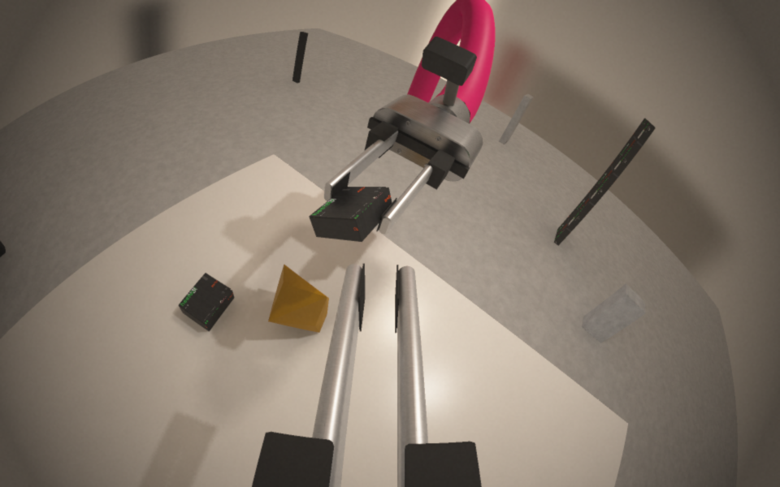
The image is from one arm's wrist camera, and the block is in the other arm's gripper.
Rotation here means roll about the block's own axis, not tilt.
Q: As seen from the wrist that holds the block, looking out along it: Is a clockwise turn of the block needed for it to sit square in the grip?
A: No
